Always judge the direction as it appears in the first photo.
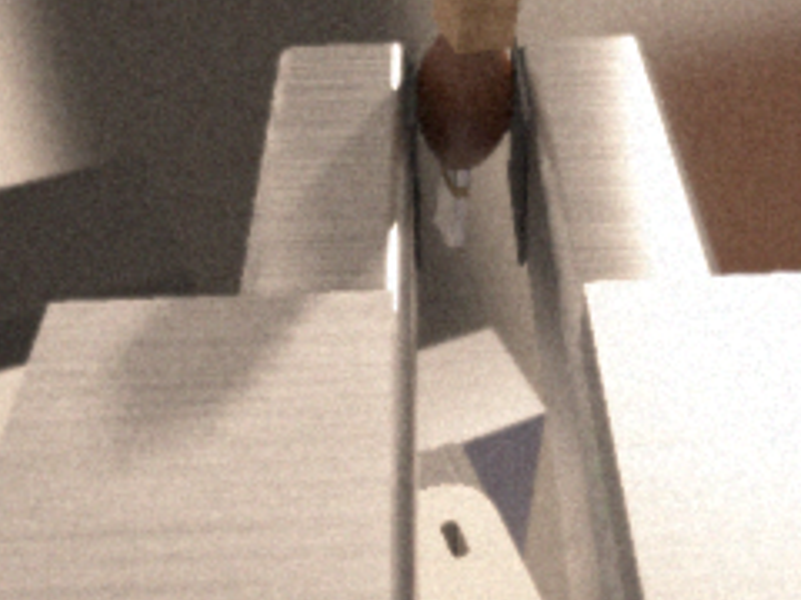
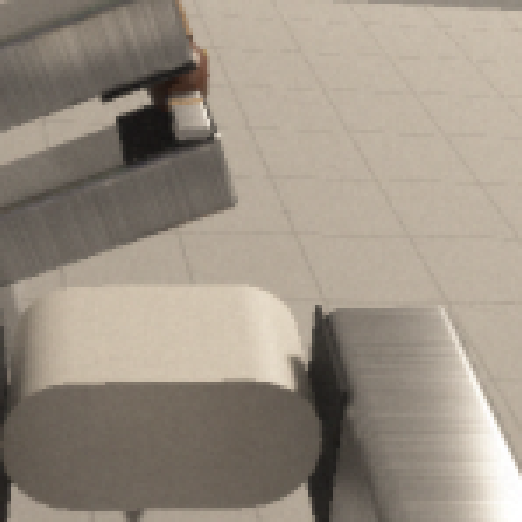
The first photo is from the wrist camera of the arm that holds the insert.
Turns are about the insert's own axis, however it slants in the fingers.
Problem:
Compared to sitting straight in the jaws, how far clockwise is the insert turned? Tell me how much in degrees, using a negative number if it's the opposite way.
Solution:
-17
